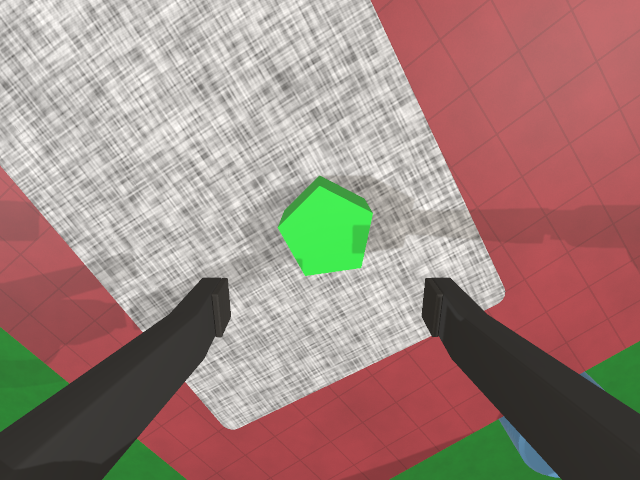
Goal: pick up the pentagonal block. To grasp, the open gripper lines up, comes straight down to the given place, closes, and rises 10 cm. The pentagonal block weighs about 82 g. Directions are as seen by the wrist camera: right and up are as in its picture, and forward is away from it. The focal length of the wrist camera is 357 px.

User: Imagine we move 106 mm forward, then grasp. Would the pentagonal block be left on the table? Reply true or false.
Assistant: true

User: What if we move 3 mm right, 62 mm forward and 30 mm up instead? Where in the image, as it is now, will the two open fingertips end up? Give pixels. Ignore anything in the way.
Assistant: (261, 227) and (396, 227)

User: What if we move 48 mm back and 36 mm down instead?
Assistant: (182, 468) and (476, 468)
